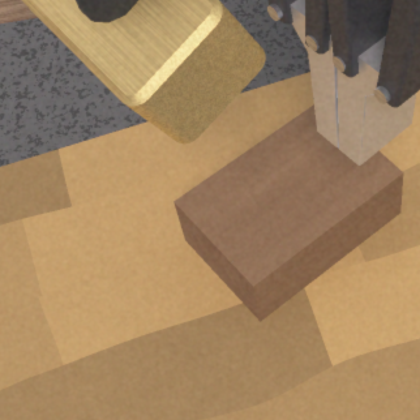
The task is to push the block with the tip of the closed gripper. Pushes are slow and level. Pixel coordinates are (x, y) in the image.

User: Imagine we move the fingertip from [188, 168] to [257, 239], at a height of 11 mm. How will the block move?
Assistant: It slides, and turns counterclockwise by about 30° (seen from above).
